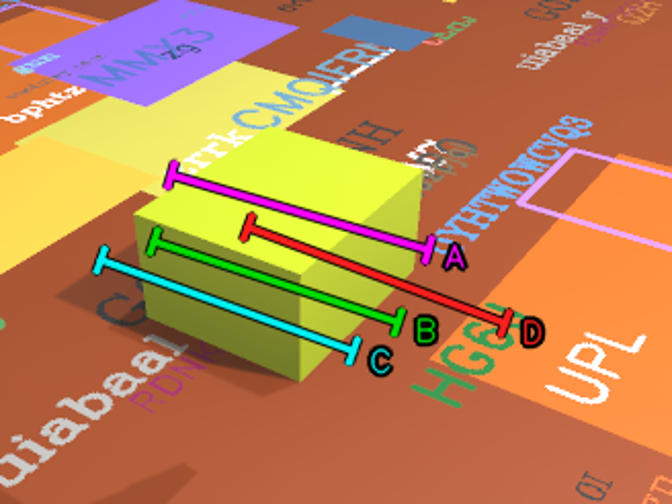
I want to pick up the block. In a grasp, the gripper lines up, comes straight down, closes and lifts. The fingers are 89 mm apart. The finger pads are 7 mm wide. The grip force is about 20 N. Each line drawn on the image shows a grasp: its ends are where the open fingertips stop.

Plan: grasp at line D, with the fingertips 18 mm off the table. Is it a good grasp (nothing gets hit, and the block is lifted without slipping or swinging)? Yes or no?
No
